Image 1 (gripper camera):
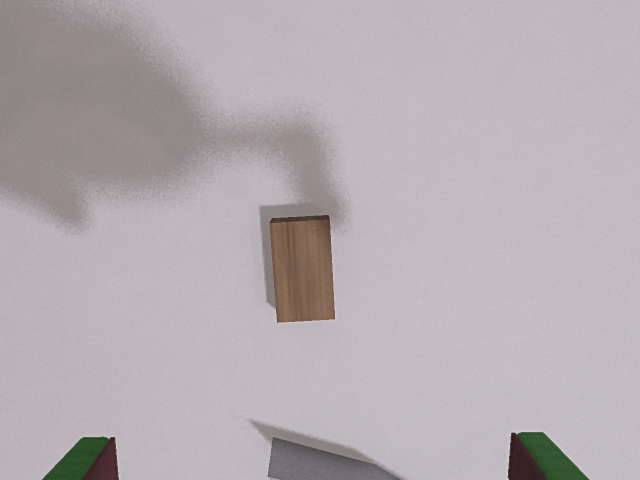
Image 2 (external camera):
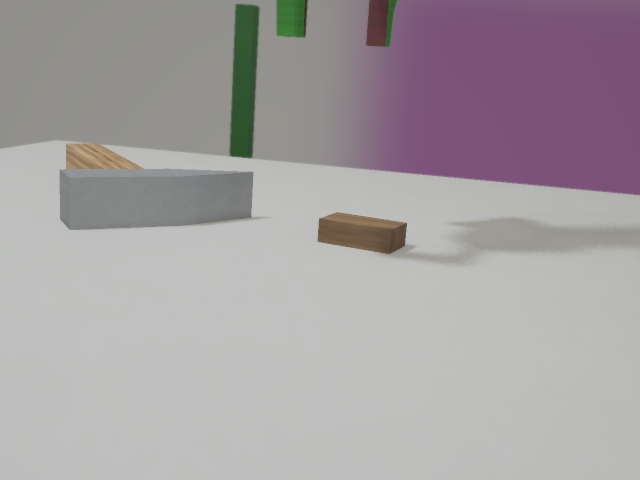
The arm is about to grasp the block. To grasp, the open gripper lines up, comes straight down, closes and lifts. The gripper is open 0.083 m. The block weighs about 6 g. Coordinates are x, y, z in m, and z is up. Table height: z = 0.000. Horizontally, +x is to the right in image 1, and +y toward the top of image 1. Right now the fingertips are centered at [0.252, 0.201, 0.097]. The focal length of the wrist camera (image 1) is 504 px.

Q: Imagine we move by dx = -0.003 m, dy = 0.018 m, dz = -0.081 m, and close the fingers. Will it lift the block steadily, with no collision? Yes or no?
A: No

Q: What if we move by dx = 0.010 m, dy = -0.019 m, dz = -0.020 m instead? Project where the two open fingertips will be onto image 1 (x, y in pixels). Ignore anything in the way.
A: [191, 475] and [511, 471]

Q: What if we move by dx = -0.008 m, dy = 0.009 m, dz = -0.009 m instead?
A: [93, 399] and [460, 396]
